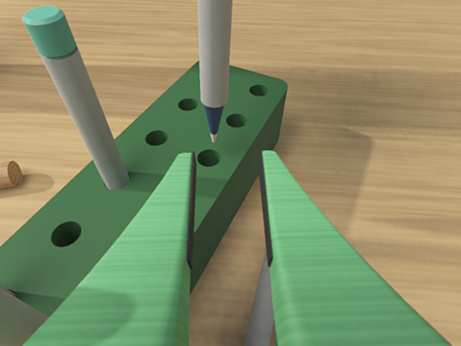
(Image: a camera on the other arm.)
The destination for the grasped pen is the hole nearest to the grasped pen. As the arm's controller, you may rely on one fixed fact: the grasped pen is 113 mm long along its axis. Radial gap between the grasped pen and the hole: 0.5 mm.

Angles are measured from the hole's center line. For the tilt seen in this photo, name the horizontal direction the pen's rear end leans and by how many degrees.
Right, 2.4°

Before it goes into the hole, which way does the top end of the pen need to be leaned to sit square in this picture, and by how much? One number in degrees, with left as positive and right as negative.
2.4°

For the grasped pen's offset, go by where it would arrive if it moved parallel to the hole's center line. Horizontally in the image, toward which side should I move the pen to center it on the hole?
The left.
